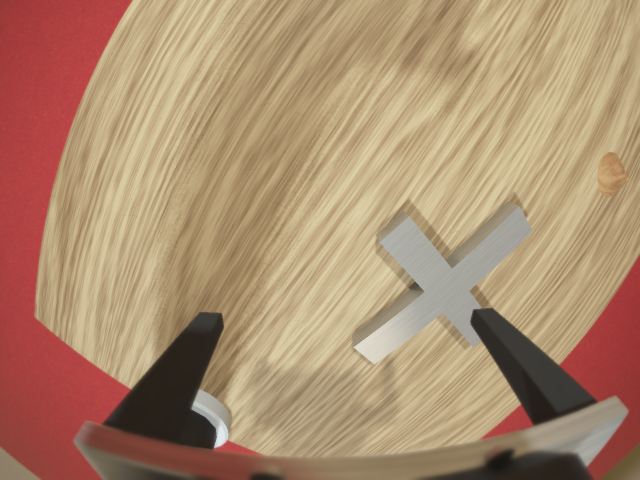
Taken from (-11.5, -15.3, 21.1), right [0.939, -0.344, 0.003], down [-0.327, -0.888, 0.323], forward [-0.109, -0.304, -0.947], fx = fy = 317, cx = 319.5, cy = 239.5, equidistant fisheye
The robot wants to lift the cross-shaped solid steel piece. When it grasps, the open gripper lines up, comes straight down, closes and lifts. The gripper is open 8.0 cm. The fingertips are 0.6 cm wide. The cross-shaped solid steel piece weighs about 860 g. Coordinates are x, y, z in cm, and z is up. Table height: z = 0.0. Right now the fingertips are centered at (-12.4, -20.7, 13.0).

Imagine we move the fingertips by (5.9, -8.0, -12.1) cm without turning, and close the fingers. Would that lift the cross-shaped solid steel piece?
Yes
